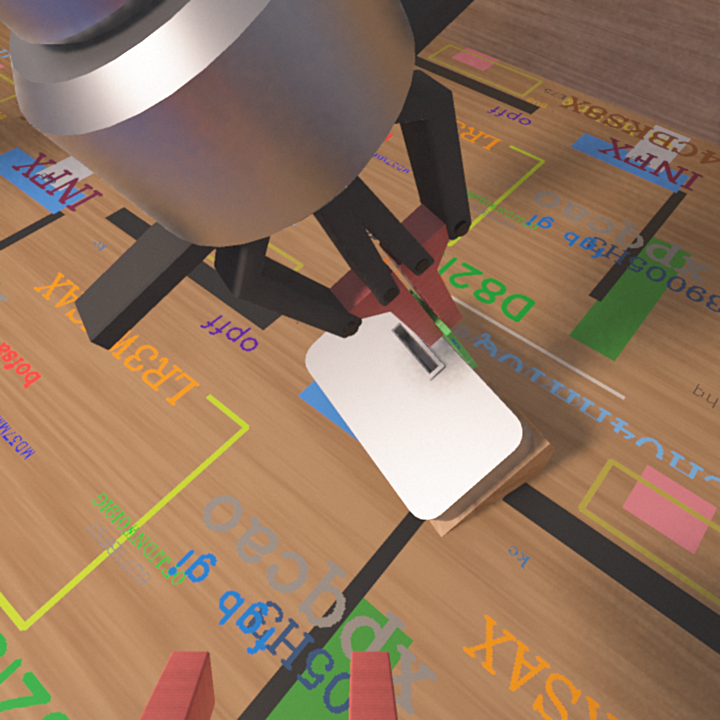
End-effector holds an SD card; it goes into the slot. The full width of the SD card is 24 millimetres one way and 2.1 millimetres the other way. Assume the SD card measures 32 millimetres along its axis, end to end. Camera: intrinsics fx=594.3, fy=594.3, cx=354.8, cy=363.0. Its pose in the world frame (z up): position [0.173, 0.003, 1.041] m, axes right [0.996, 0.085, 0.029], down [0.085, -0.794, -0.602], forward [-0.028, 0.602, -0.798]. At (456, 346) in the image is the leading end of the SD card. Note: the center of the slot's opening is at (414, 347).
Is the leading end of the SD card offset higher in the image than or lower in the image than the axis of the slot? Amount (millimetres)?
Lower, 4.9 mm
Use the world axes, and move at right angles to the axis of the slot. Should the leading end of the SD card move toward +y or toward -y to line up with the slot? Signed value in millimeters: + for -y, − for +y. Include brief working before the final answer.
Move to the right ≈ -19.8 mm, along [0.89, -0.08, 0.45]
Move toward the bottom of the picture ≈ -4.9 mm, along [0.09, -0.94, -0.34]
y: -19.8 × -0.08 + -4.9 × -0.94 = 6.2 mm
Answer: -6.2
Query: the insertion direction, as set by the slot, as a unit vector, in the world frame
[0.44, 0.34, -0.83]
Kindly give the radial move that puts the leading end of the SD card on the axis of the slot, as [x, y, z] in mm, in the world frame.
[-18.1, 6.1, -7.2]
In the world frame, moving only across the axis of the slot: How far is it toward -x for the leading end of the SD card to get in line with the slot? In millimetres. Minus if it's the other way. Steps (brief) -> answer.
Move to the right ≈ -19.8 mm, along [0.89, -0.08, 0.45]
Move toward the bottom of the picture ≈ -4.9 mm, along [0.09, -0.94, -0.34]
x: -19.8 × 0.89 + -4.9 × 0.09 = -18.1 mm
Answer: 18.1
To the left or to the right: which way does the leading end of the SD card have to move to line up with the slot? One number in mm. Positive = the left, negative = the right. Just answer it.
19.8
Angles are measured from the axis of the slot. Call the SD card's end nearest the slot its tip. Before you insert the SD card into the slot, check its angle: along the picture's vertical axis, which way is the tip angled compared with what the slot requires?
Down
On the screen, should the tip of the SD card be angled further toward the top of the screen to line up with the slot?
Yes
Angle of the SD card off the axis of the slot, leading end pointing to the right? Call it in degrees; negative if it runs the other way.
0
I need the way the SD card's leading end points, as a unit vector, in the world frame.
[0.45, 0.25, -0.86]
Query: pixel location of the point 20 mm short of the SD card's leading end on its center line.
(439, 325)
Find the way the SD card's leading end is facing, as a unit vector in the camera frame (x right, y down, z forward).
[0.44, 0.36, 0.82]
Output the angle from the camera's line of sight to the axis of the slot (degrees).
28°
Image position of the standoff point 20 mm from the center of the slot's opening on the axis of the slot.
(395, 332)
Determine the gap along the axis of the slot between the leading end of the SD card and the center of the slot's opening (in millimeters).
7.2 mm
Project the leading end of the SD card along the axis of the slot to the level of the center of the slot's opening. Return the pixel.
(461, 352)
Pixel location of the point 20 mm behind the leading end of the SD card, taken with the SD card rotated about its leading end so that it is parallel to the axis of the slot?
(439, 330)
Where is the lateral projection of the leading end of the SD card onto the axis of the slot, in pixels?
(407, 342)
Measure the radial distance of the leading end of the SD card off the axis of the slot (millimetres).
20.4 mm
